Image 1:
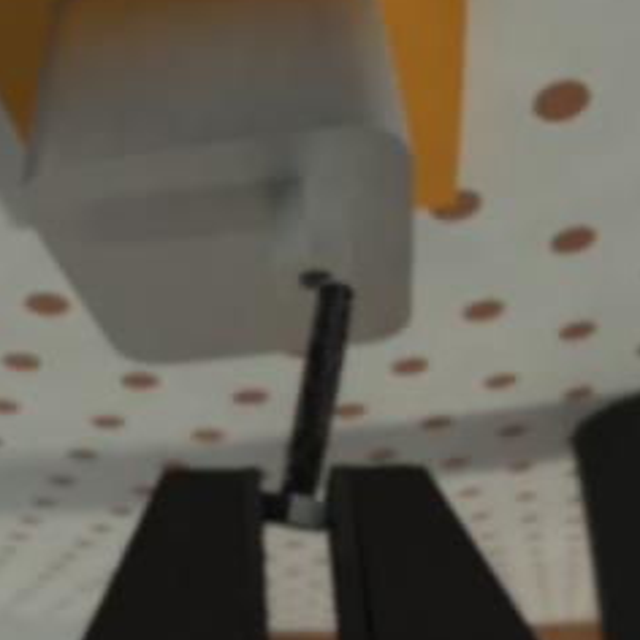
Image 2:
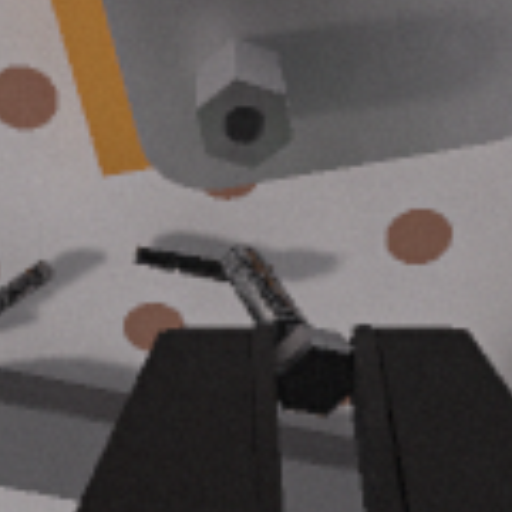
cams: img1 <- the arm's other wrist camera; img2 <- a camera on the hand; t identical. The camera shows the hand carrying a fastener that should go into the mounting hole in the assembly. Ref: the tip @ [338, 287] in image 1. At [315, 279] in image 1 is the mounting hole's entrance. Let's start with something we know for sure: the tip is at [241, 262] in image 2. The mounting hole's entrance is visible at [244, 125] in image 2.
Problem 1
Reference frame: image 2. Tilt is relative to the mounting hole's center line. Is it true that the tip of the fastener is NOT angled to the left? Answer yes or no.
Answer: no

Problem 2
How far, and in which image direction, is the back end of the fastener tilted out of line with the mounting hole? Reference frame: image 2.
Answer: 13.8° to the right

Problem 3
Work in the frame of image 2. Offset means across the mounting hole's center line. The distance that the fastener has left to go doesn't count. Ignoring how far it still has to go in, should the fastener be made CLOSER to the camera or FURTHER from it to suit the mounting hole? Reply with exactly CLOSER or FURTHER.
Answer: CLOSER

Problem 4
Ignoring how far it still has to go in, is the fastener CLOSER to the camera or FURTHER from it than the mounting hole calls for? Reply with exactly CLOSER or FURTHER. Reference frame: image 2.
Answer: FURTHER

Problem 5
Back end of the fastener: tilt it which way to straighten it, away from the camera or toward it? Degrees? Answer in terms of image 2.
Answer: Away from the camera, 11.3°

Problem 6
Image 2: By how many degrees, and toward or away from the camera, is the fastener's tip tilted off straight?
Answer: 11.3 degrees, away from the camera.
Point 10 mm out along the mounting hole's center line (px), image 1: [321, 358]
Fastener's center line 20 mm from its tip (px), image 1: [299, 487]
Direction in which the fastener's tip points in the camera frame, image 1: [0.22, -0.93, 0.31]
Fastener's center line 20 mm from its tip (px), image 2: [303, 357]
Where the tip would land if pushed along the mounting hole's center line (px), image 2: [239, 220]
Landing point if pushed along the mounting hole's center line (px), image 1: [330, 222]
